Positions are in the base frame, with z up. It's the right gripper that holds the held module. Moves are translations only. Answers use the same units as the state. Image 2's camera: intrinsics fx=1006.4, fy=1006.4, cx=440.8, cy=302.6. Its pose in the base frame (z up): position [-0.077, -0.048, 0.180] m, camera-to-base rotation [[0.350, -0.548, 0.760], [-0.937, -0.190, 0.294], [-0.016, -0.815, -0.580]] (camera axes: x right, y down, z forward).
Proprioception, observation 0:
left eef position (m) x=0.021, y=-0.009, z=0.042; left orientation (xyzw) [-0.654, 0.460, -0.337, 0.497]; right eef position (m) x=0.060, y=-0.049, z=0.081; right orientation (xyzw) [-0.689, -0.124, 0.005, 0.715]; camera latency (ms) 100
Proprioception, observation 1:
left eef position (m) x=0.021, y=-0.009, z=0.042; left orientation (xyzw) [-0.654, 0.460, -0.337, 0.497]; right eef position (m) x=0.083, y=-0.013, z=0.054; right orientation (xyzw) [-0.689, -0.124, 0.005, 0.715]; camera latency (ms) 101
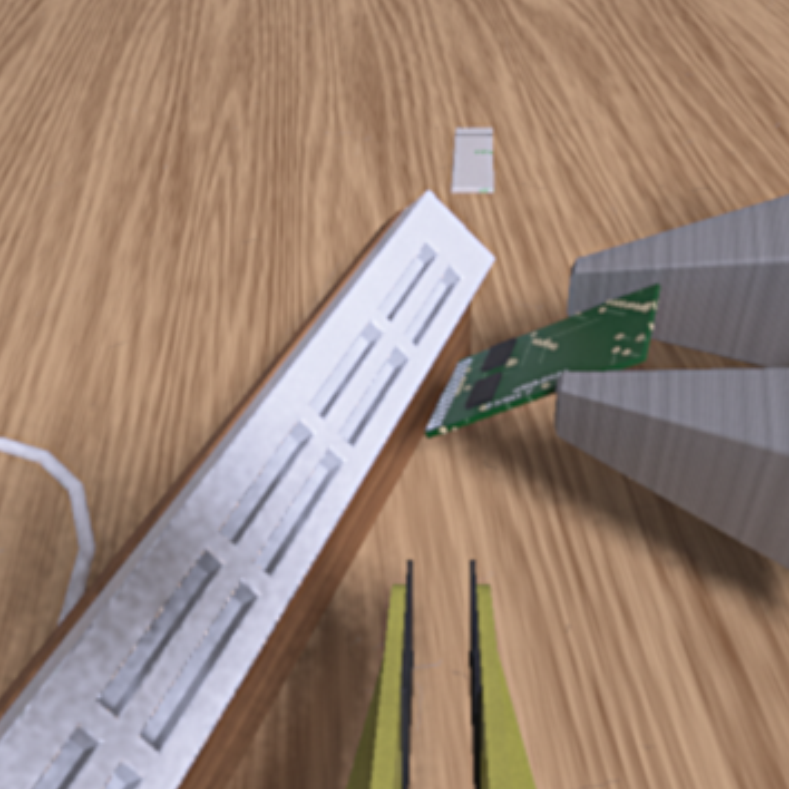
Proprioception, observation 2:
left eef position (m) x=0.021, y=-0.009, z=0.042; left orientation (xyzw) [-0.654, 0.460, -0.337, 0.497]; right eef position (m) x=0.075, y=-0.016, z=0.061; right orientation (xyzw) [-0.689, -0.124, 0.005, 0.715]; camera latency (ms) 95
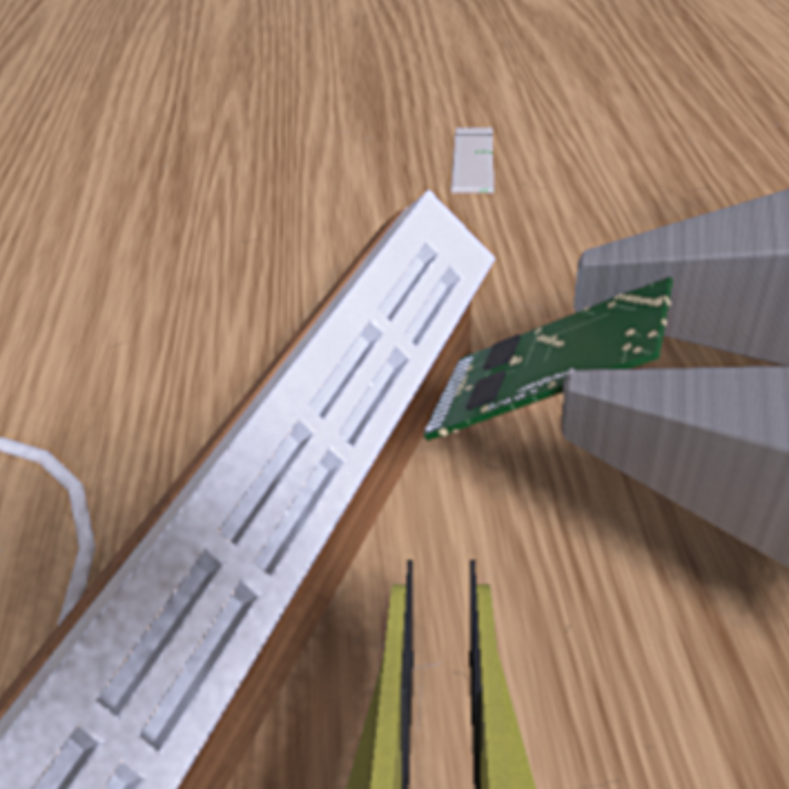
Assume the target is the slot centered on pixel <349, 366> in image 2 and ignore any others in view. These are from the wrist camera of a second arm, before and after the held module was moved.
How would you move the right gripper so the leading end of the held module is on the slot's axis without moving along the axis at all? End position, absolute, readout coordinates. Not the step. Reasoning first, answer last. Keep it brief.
Now at x=0.075, y=-0.016, z=0.061
Move by x=0.000, y=0.013, z=0.012
x: 0.075 + 0.000 = 0.075
y: -0.016 + 0.013 = -0.003
z: 0.061 + 0.012 = 0.073
Answer: x=0.075, y=-0.003, z=0.073

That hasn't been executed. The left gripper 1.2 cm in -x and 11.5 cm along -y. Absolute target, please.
x=0.009, y=-0.124, z=0.042
